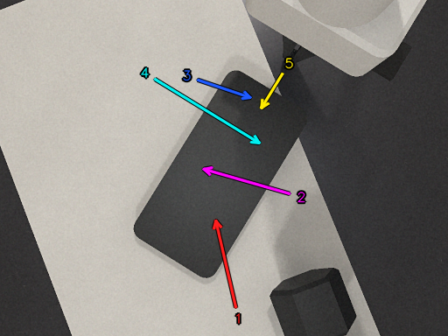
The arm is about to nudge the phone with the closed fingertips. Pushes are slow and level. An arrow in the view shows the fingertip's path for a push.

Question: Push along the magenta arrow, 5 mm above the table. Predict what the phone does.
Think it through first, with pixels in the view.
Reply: The push goes from (289, 193) to (204, 169).
In the view, it goes mostly left.
The center of mass is at (220, 173).
The push's line passes through the center of mass.
Pushing left, through the center of mass, slides it with almost no turn.
Answer: It slides along with almost no turn.
